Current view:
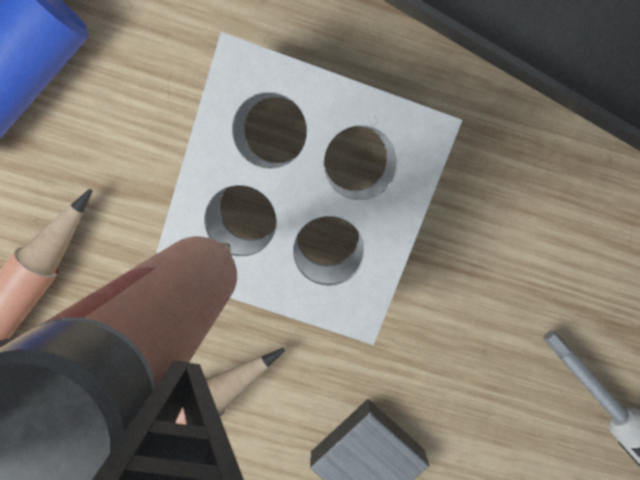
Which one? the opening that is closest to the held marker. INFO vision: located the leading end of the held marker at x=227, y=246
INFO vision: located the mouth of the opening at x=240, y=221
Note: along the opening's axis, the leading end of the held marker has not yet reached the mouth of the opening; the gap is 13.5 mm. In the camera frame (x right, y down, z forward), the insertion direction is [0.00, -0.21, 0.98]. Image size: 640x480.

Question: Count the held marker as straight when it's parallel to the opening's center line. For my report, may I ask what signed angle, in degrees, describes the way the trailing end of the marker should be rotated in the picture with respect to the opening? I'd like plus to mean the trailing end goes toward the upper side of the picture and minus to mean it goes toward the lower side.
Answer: -3°
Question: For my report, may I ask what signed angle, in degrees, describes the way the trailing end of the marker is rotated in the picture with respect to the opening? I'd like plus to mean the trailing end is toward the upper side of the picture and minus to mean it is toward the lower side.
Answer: +3°
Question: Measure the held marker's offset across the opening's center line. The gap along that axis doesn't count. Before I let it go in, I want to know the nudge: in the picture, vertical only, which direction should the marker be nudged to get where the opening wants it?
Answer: Up
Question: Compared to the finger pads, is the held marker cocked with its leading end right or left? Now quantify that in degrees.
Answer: 0°
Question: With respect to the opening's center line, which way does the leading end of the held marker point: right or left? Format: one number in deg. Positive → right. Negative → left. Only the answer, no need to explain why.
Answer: 0
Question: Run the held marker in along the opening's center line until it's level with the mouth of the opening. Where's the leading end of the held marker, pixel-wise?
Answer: x=234, y=236
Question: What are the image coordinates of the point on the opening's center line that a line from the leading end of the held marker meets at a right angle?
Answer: x=233, y=229
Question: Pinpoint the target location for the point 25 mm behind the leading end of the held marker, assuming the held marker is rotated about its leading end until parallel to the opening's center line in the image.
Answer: x=209, y=268
